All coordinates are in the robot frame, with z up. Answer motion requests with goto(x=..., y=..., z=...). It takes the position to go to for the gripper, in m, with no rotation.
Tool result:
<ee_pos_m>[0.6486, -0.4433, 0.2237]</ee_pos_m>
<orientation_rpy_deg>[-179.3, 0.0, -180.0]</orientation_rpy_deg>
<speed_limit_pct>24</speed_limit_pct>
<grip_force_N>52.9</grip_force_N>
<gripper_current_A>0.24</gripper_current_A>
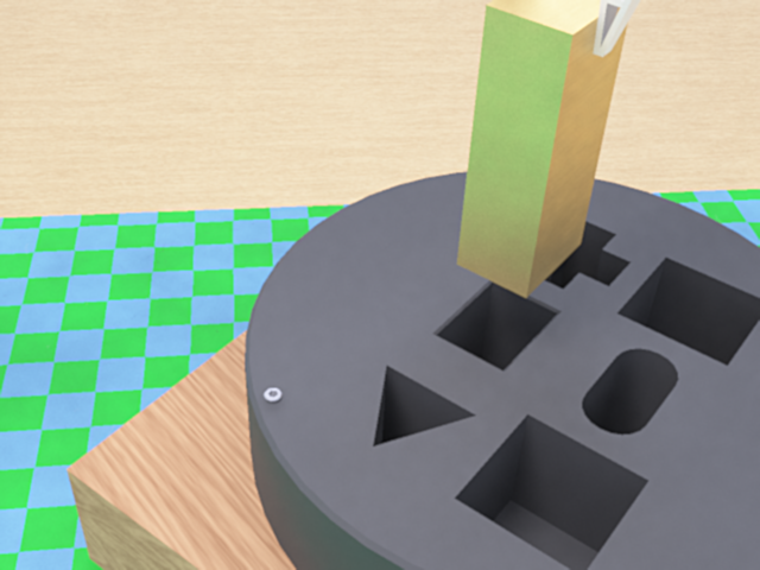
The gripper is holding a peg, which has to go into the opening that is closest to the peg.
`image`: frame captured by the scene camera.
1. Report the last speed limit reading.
24%
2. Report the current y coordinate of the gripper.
-0.4433 m
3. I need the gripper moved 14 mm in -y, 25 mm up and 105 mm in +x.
goto(x=0.7536, y=-0.4573, z=0.2487)
